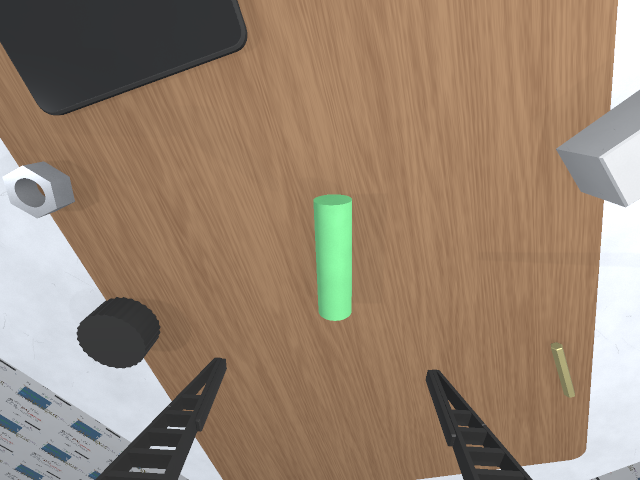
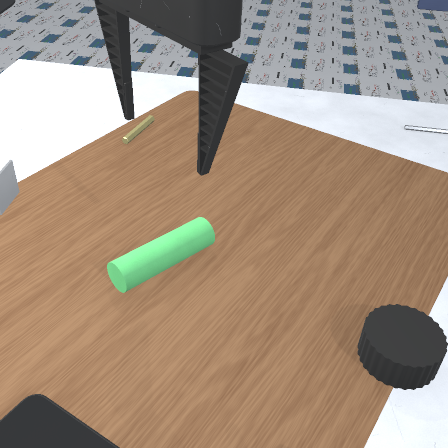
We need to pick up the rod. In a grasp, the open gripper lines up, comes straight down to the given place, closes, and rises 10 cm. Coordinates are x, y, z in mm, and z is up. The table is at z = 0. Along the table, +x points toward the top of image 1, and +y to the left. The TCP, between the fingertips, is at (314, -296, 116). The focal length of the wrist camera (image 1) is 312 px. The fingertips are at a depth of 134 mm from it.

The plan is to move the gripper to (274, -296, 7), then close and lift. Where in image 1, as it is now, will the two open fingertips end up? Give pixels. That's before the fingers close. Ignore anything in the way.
(275, 298) and (382, 303)

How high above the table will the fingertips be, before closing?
7 mm

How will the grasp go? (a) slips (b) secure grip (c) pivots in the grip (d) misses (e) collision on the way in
b

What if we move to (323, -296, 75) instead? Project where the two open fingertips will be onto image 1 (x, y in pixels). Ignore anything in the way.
(247, 292) and (407, 300)

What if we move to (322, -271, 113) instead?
(168, 342) and (368, 353)

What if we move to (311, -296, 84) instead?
(245, 323) and (408, 331)

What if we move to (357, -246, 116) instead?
(82, 273) and (306, 284)
